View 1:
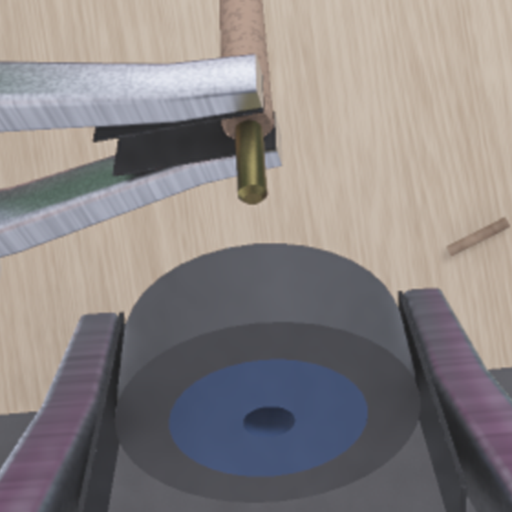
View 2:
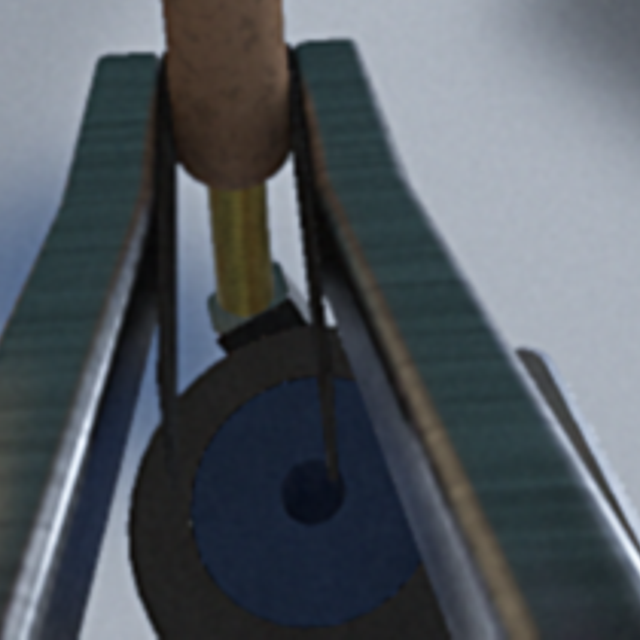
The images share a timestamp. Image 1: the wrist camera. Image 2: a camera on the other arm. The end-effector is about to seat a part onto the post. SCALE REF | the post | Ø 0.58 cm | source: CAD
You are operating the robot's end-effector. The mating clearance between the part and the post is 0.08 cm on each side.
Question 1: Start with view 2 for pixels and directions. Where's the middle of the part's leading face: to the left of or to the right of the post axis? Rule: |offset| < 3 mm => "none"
right
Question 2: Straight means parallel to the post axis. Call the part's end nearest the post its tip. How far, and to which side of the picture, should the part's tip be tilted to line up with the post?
9° to the right
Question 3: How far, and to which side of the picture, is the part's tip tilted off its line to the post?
9° to the left
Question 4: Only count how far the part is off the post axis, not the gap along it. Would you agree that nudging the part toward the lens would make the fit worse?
No
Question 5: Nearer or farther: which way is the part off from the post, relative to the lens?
Farther
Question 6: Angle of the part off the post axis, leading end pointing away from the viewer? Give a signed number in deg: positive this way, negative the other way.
-2
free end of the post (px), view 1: [252, 199]
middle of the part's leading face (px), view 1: [263, 337]
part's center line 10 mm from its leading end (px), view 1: [267, 394]
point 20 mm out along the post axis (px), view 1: [258, 291]
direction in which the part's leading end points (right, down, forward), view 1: [-0.05, -0.56, 0.83]
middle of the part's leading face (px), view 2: [312, 491]
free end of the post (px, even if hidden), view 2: [245, 299]
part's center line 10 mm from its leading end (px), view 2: [329, 544]
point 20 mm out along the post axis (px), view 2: [256, 435]
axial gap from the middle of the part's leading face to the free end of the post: 31.6 mm
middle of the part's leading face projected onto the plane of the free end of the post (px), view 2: [301, 284]
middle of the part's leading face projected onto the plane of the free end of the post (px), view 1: [253, 179]
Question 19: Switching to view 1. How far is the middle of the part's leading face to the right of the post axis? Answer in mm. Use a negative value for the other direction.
+0.3
